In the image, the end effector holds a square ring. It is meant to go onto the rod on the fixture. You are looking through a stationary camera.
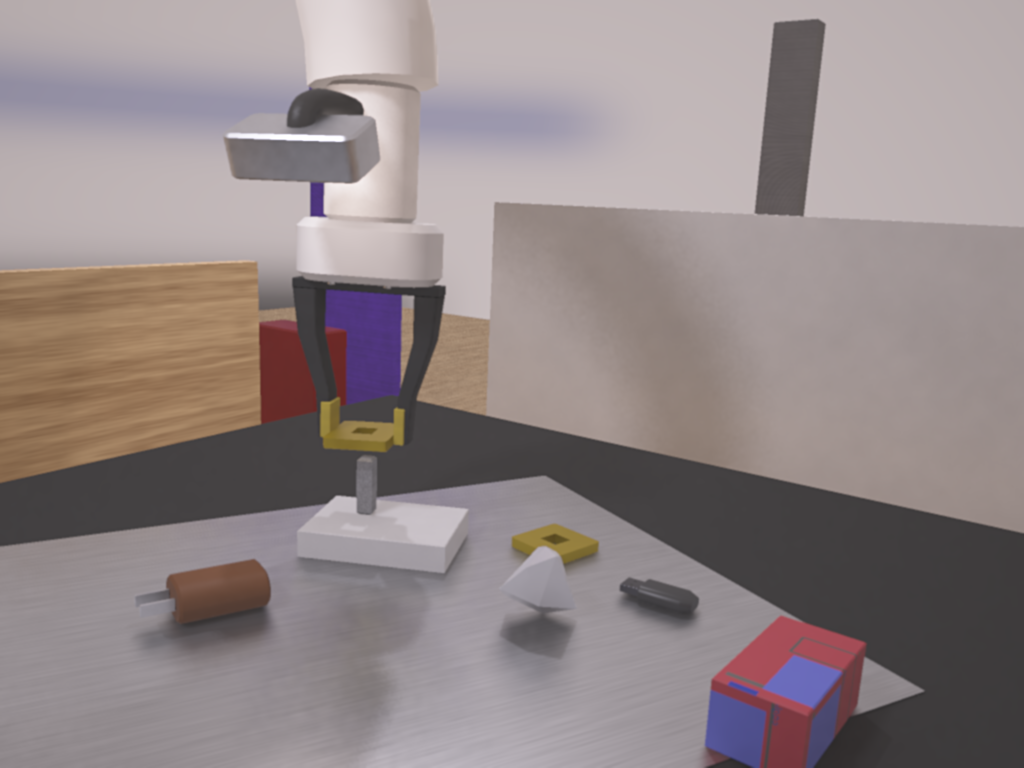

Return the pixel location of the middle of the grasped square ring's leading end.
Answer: (364, 440)
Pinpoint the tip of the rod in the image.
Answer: (367, 456)
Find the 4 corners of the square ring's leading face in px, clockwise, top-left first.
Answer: (322, 448), (345, 430), (405, 433), (386, 452)
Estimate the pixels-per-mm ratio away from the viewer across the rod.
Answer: 0.5
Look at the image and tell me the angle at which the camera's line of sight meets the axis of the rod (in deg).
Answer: 73.1 degrees
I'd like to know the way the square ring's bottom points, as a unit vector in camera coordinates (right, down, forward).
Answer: [-0.01, 0.97, 0.24]
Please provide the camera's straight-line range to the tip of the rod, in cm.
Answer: 55.9 cm
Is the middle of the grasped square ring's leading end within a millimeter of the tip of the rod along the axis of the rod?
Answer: No
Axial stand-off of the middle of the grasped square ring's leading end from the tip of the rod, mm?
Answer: 10.1 mm
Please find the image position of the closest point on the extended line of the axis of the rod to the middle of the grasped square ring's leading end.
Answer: (367, 441)
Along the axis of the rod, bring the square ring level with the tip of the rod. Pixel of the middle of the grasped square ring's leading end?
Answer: (364, 456)
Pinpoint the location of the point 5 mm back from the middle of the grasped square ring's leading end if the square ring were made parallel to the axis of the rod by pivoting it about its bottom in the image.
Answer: (365, 433)
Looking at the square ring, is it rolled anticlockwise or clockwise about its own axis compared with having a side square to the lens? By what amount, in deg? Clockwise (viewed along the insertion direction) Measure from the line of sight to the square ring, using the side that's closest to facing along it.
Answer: Clockwise, 19.2 degrees
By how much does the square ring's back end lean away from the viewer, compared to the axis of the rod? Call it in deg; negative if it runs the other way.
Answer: -0.7
